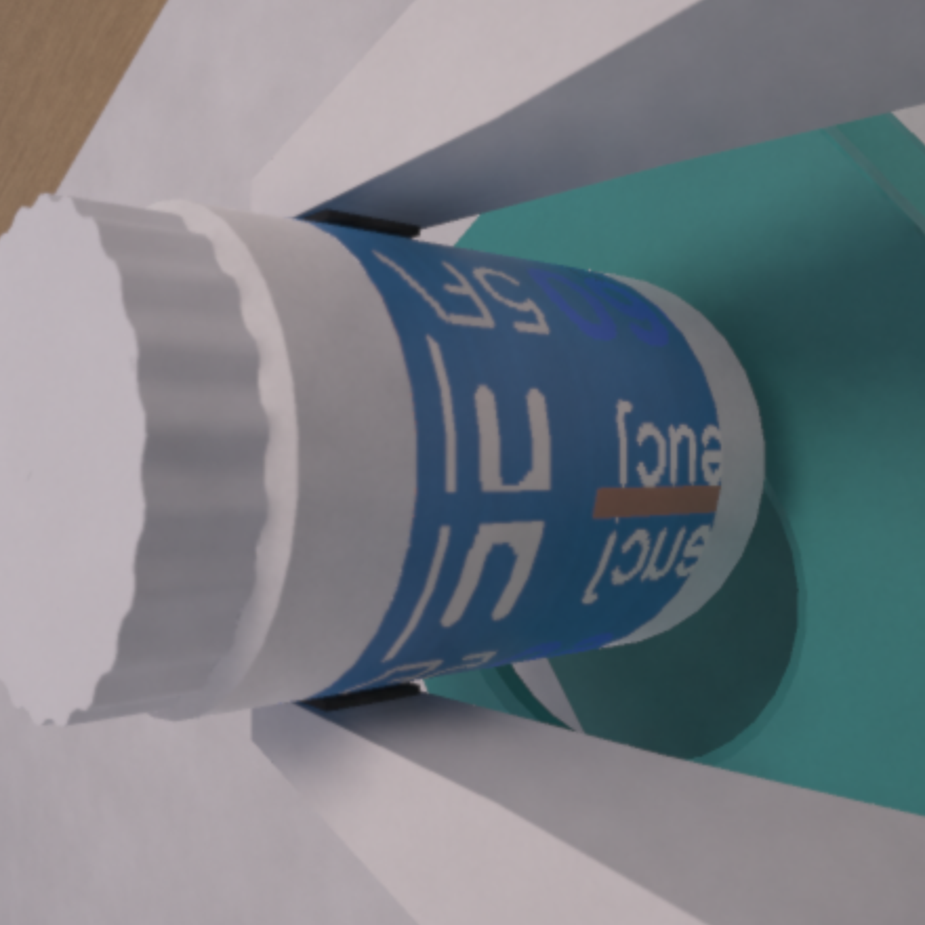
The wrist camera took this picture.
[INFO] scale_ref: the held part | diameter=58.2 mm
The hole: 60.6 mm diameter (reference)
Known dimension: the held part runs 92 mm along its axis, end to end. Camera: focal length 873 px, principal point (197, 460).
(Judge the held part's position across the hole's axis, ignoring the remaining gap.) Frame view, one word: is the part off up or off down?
up
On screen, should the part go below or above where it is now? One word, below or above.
below
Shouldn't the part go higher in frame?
No
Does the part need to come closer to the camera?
No.
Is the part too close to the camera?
Yes.
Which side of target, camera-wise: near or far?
Near.
